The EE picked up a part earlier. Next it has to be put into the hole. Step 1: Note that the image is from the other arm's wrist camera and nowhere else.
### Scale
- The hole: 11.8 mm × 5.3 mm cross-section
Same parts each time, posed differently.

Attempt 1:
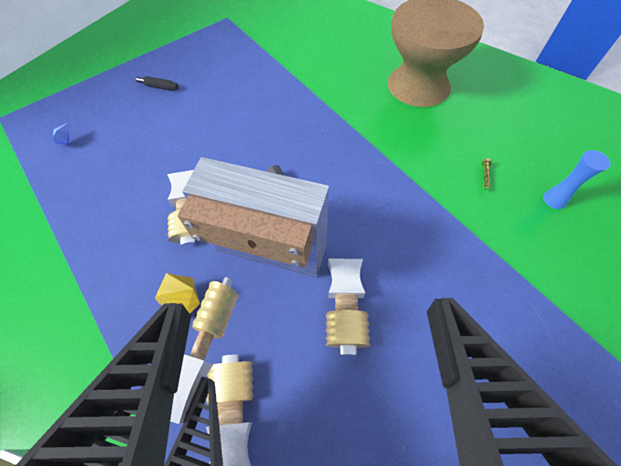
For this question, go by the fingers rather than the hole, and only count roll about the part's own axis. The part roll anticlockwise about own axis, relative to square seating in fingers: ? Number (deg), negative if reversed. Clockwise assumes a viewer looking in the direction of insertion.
-7
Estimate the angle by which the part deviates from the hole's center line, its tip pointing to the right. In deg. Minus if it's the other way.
-1
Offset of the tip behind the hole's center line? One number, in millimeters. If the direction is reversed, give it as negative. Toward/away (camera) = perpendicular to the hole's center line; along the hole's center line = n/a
-11
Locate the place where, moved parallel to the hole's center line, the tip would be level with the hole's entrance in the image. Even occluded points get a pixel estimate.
(247, 234)

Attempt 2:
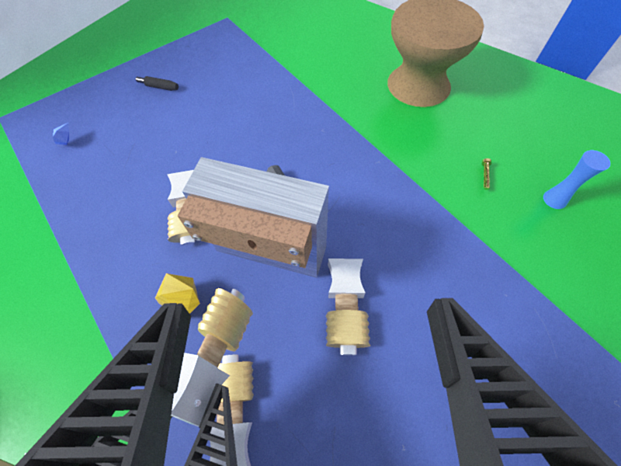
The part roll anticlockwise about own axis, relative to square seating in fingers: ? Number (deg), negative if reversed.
29
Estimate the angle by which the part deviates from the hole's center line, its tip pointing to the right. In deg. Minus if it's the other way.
3
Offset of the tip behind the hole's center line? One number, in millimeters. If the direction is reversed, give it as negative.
4
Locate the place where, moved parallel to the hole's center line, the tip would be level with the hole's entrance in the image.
(256, 249)
